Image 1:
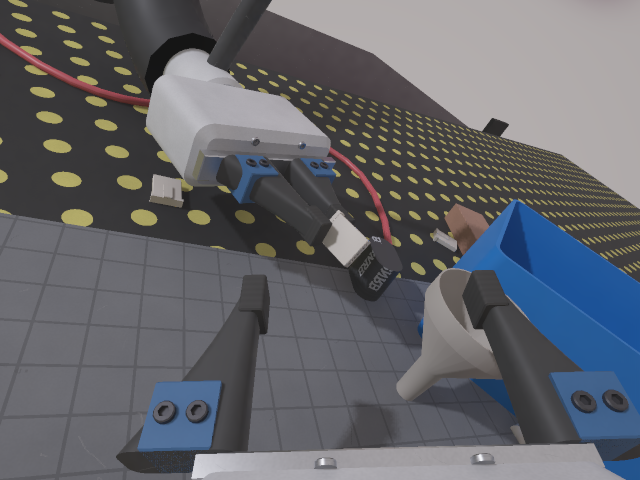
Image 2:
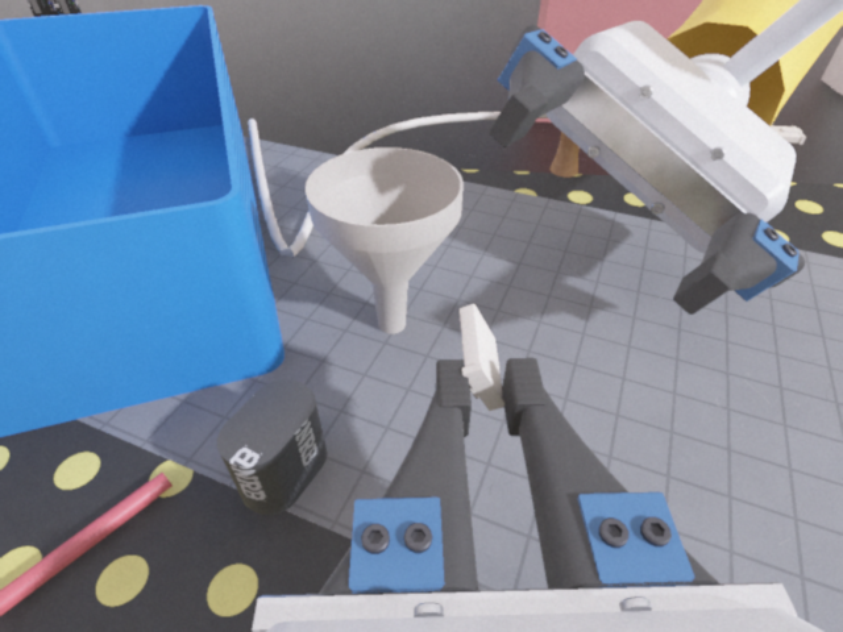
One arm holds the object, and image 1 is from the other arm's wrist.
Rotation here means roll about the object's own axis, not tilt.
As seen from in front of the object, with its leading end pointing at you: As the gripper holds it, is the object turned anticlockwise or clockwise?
Clockwise
